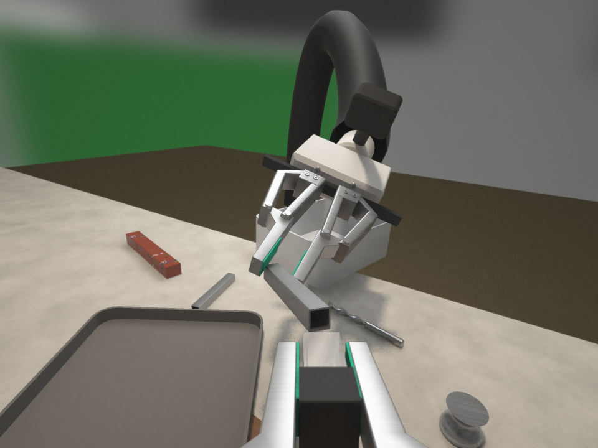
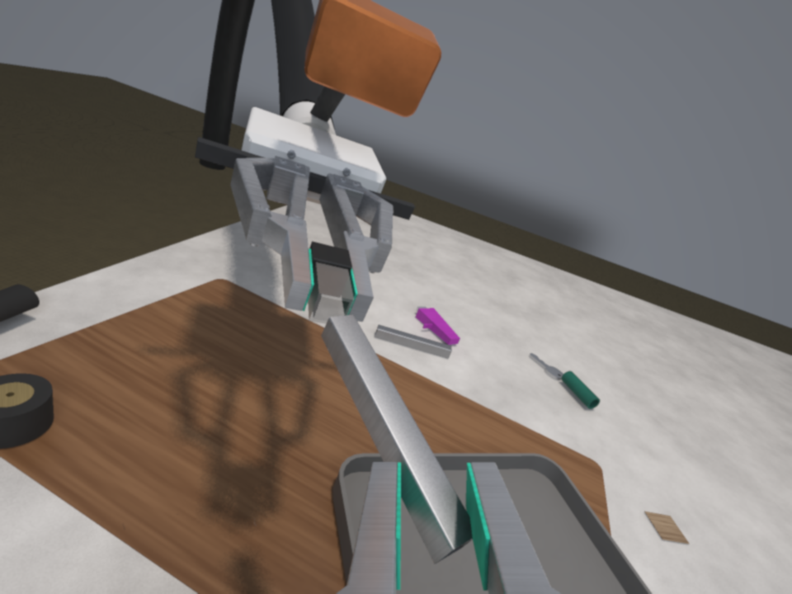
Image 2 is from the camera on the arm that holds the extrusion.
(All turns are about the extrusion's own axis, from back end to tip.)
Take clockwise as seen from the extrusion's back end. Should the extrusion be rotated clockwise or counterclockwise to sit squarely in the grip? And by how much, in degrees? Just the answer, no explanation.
27° counterclockwise

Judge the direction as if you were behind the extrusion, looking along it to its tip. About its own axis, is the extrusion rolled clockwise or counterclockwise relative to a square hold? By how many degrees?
27° clockwise

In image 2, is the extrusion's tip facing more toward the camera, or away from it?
away
